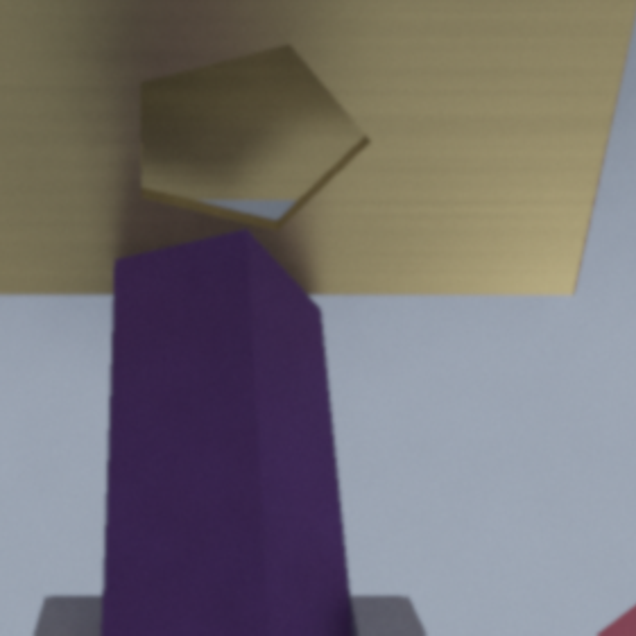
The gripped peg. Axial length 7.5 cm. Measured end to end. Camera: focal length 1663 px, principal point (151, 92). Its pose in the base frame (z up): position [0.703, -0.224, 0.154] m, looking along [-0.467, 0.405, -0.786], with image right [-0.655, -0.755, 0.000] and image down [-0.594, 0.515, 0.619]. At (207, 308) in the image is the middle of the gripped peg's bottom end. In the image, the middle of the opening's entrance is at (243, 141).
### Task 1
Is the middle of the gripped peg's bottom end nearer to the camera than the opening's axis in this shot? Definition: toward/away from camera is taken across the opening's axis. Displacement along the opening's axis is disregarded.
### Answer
no
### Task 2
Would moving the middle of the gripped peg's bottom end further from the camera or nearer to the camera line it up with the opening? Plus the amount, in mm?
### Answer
25 mm nearer
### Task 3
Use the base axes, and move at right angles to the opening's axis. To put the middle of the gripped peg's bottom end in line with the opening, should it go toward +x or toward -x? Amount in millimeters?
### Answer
17 mm +x
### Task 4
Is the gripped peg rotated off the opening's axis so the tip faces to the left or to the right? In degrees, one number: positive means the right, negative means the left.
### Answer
0
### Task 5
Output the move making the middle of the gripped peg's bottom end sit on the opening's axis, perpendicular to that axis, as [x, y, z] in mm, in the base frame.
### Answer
[16.6, -18.9, 0.0]
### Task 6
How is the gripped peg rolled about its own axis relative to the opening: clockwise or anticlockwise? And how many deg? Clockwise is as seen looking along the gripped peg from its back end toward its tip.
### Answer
0°
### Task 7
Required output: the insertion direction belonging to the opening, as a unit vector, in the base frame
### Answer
[0.00, 0.00, -1.00]
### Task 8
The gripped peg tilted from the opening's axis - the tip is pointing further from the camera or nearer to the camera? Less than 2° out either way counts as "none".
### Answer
none
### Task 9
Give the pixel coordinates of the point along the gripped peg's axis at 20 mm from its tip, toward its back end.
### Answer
(211, 444)
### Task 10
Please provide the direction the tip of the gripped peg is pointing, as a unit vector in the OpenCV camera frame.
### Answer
[0.01, -0.62, 0.79]
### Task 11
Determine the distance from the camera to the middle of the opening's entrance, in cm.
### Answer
17.7 cm
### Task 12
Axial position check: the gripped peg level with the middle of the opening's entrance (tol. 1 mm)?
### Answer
yes
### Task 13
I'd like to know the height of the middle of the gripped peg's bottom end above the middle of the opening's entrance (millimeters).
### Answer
0
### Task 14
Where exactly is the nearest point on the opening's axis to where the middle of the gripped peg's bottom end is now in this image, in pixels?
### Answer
(244, 142)
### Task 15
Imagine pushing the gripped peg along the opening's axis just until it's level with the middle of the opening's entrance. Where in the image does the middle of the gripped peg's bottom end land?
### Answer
(207, 307)
